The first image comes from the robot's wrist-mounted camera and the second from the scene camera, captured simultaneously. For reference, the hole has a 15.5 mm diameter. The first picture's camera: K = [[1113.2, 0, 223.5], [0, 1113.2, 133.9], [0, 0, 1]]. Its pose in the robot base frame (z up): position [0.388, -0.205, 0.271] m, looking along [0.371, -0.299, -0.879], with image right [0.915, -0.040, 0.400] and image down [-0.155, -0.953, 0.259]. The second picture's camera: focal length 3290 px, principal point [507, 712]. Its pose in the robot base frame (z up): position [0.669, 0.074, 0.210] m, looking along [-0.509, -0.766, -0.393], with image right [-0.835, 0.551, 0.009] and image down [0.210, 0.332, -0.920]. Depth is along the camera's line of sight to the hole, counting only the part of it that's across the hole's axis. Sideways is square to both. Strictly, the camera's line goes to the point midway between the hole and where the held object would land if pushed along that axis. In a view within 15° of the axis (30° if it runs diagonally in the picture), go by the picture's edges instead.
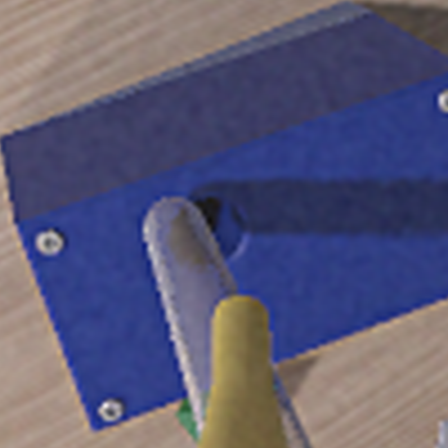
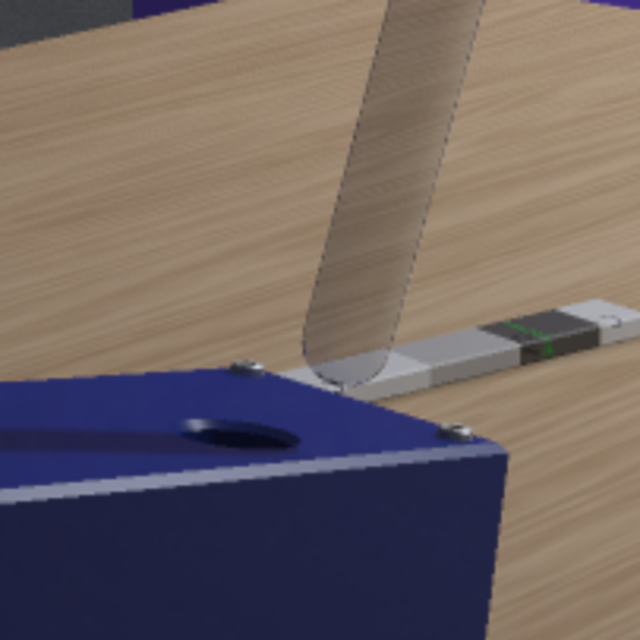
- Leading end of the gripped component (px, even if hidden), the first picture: [171, 219]
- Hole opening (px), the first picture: [209, 234]
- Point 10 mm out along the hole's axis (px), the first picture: [221, 254]
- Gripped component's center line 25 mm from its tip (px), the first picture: [186, 260]
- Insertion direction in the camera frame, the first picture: [-0.25, -0.32, 0.92]
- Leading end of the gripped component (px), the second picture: [335, 383]
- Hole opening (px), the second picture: [235, 434]
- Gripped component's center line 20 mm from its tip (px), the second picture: [373, 239]
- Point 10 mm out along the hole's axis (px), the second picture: [243, 360]
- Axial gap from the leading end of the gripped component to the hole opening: 8.7 mm
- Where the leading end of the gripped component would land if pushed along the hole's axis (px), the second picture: [328, 447]
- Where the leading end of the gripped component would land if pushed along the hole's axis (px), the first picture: [163, 203]
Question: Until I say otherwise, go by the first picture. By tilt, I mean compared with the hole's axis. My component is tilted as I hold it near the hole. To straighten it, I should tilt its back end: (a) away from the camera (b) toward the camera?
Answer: a
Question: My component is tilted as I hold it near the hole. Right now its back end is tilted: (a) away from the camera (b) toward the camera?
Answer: b
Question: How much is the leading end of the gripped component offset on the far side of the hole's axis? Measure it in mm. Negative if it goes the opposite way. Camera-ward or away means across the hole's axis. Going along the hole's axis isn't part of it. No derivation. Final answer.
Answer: -11.5
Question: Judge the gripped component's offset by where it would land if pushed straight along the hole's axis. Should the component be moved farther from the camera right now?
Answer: Yes
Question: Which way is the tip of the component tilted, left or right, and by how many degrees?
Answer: Right, 2.0 degrees
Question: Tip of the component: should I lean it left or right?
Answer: Left.
